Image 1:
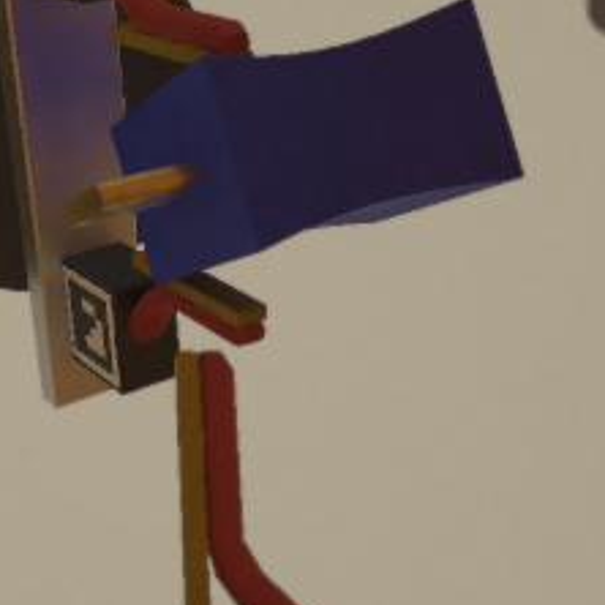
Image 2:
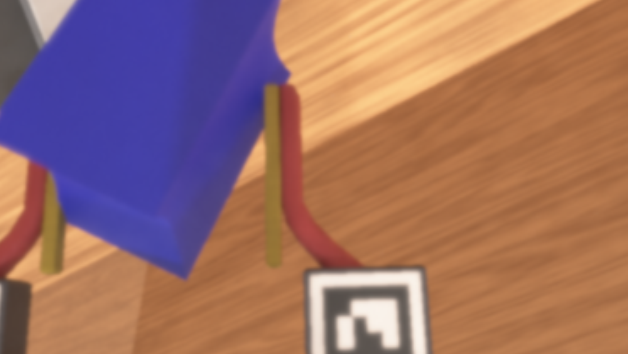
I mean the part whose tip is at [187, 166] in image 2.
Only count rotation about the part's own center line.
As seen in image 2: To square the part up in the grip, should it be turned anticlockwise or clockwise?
anticlockwise
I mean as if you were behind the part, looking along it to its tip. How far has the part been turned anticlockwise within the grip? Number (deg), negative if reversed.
-25.8
